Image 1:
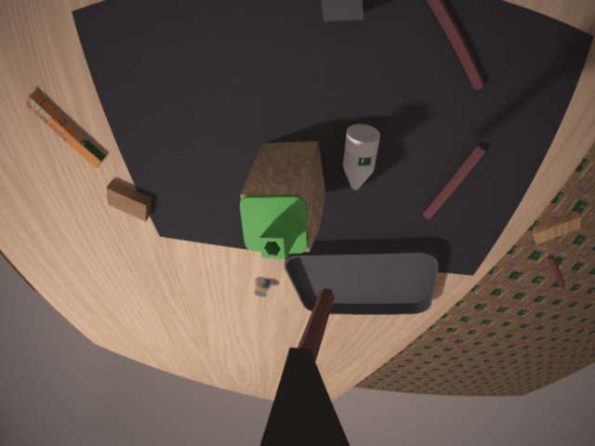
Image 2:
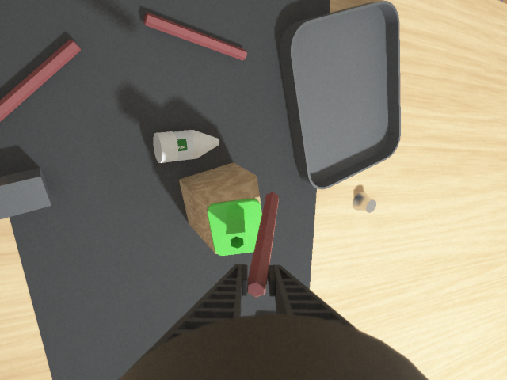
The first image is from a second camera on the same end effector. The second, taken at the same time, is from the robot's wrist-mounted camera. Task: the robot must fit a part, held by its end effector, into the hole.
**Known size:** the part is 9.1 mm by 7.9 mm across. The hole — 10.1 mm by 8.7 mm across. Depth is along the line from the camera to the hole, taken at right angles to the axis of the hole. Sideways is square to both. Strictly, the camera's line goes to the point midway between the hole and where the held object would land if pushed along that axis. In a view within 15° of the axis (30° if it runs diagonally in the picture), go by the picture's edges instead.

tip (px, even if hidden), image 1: (326, 294)
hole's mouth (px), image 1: (272, 248)
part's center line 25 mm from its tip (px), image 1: (320, 313)
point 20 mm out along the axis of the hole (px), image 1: (261, 264)
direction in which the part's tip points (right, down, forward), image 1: [0.22, -0.19, 0.96]
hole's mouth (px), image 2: (236, 242)
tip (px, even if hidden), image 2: (272, 197)
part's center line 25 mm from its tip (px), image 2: (268, 217)
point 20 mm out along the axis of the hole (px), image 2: (237, 260)
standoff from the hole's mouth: 3 mm
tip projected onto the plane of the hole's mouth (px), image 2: (271, 195)
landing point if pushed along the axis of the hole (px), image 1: (327, 291)

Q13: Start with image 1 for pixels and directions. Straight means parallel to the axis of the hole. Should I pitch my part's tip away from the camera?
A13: No.

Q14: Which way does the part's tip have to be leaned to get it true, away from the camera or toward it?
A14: Toward

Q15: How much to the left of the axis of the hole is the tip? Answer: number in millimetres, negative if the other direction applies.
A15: -40

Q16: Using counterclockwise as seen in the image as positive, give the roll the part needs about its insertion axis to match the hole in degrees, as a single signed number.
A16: 9

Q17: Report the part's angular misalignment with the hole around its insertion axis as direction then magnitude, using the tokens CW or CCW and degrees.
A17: CW 9

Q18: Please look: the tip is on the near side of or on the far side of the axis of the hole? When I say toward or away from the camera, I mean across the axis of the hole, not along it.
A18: far side

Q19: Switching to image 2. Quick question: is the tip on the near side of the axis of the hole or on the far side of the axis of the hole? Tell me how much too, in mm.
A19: 32 mm to the near side

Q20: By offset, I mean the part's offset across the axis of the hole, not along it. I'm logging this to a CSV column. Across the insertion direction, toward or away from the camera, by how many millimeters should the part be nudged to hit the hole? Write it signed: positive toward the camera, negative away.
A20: -32

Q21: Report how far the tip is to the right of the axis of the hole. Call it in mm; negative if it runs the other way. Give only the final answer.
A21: 26

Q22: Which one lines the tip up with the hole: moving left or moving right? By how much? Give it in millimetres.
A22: 26 mm left
